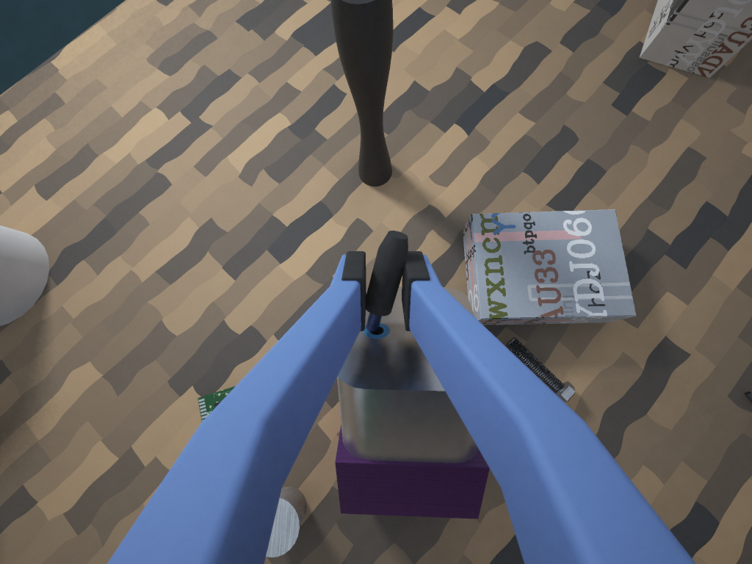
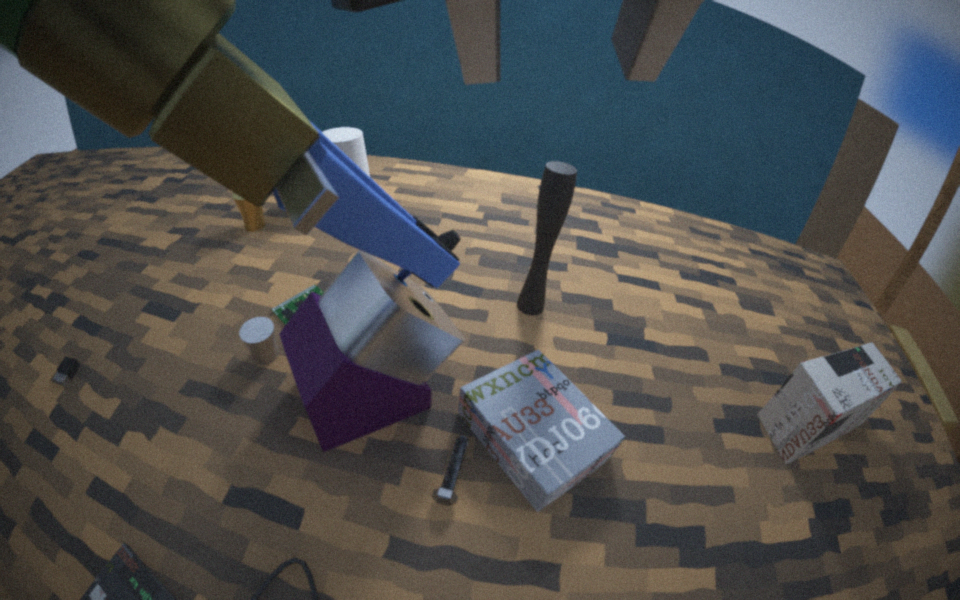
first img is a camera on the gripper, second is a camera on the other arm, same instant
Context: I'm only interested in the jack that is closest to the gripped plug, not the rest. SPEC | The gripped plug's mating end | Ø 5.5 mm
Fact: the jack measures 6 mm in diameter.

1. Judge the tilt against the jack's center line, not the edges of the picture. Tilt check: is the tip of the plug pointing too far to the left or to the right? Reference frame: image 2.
left

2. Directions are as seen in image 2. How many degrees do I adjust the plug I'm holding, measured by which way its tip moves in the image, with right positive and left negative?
11°

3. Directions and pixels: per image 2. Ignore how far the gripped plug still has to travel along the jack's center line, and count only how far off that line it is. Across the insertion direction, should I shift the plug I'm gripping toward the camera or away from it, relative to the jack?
I should shift it toward the camera.

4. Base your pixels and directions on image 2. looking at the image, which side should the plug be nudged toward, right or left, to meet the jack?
right

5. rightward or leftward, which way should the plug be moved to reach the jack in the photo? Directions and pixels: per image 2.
rightward

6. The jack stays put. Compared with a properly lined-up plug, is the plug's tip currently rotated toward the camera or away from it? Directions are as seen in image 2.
The tip is rotated 9° away from the camera.

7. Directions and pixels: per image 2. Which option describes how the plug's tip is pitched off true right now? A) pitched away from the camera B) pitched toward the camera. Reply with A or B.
A
